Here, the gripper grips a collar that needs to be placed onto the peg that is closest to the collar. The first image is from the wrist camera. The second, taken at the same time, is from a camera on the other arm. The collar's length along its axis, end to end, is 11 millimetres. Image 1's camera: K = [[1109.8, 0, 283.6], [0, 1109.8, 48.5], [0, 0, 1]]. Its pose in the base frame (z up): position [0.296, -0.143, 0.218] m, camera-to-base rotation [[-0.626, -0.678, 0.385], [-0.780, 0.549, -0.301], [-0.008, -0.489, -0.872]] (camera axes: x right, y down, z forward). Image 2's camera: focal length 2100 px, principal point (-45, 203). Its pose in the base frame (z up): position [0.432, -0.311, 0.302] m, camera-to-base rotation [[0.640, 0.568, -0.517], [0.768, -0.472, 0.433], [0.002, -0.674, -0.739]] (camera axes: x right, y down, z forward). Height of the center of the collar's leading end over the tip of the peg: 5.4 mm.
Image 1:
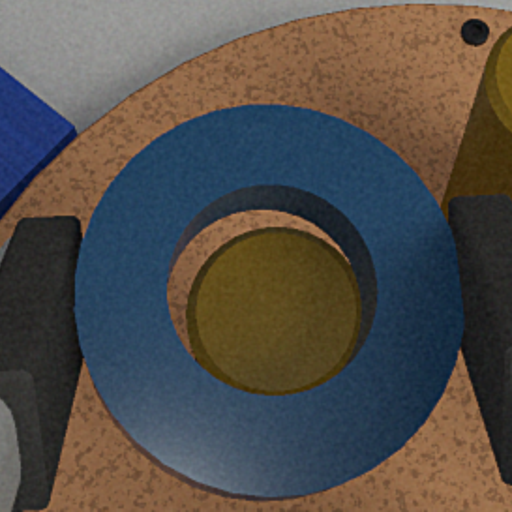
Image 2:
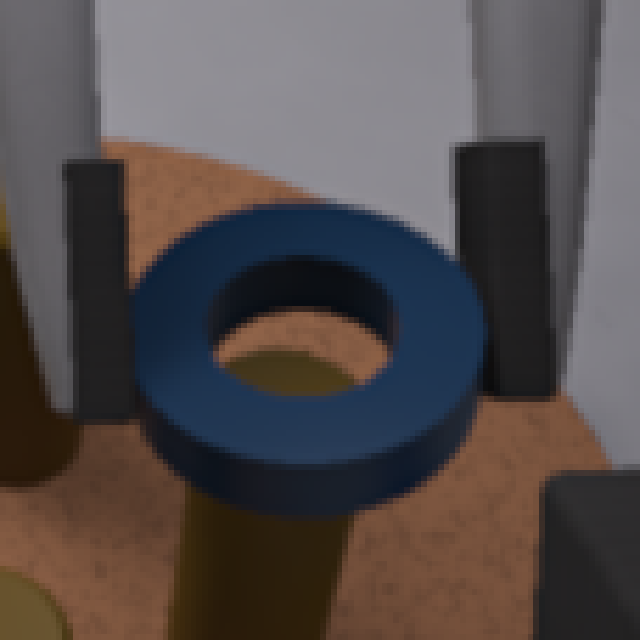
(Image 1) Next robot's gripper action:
Swing the collar's rear end 7° left and 5° farther from the camera, pivoting on its leading end. Move the collar 1.5 mm right and 0.9 mm farther from the camera. Then slide it straight on.
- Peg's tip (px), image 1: (276, 309)
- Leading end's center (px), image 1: (264, 305)
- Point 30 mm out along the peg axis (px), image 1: (272, 230)
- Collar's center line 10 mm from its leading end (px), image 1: (272, 287)
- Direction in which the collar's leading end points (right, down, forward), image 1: [-0.11, 0.42, 0.90]
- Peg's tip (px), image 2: (287, 411)
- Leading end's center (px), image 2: (302, 380)
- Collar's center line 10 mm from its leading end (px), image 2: (301, 329)
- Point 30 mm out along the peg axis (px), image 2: (316, 264)
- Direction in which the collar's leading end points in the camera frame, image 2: [0.12, 0.72, 0.68]
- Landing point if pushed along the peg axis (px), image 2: (297, 405)
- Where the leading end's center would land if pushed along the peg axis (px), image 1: (265, 317)
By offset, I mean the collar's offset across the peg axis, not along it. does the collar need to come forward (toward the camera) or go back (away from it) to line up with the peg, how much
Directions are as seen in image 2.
forward, 1.4 mm
